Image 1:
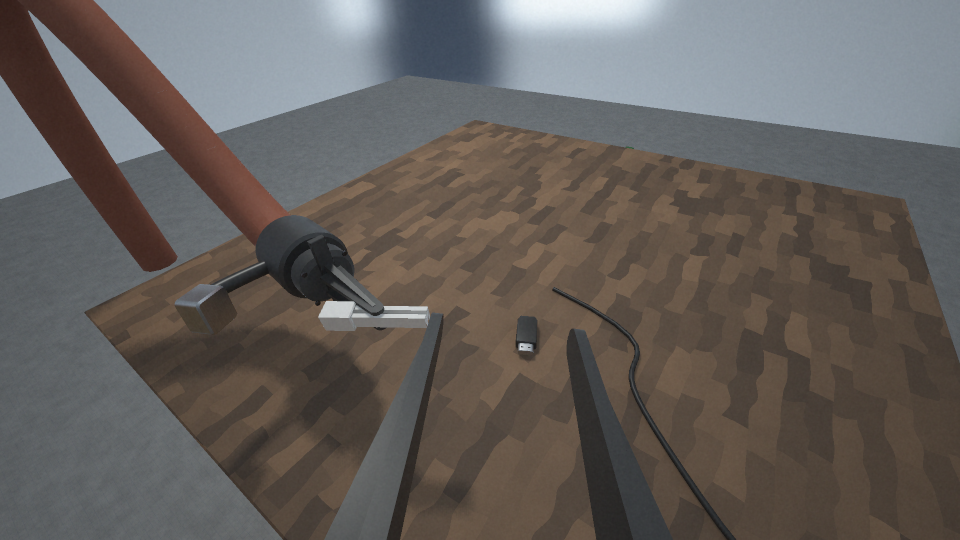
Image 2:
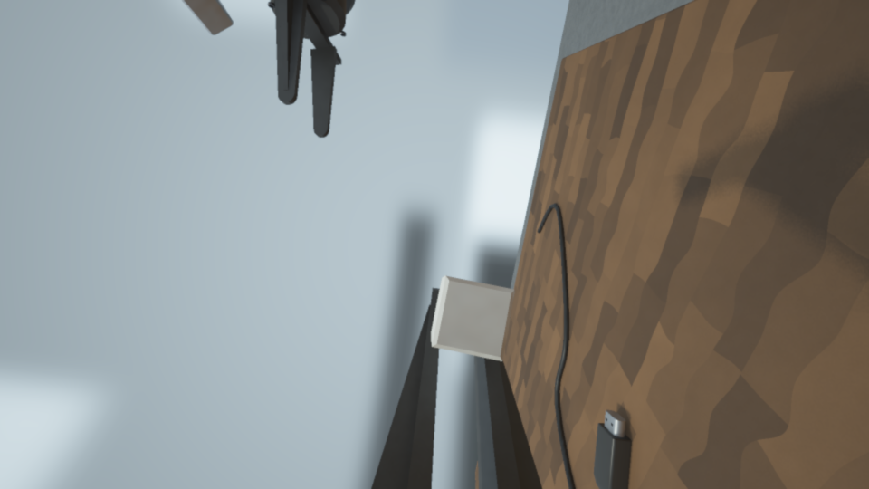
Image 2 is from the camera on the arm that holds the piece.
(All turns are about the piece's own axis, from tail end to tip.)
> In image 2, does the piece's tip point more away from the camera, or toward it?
away
